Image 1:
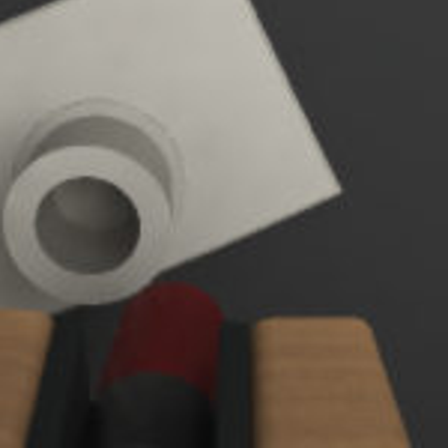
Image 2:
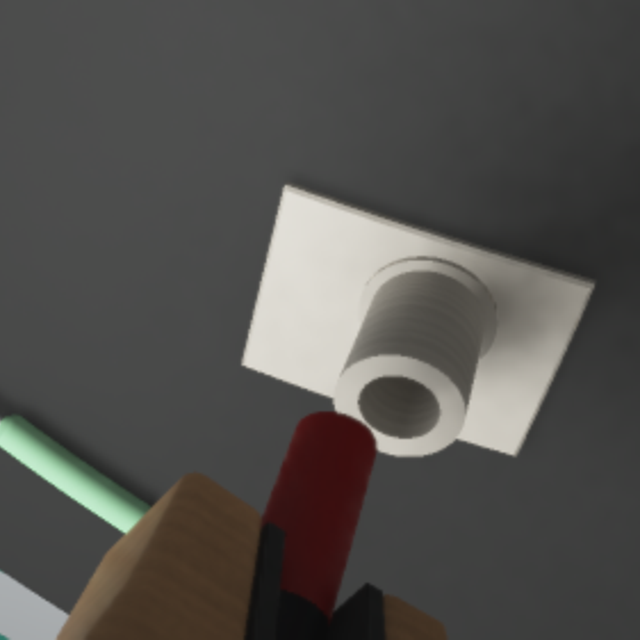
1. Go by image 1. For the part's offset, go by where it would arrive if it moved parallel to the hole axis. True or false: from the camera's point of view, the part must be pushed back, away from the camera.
False
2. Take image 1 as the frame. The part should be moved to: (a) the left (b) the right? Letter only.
a
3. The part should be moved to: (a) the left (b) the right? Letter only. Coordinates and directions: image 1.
a
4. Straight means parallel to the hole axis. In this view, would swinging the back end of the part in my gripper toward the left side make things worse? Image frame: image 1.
Yes
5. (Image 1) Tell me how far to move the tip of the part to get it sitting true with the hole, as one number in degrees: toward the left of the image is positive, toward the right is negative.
4°
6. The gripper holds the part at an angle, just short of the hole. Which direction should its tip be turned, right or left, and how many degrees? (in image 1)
Left, 4 degrees
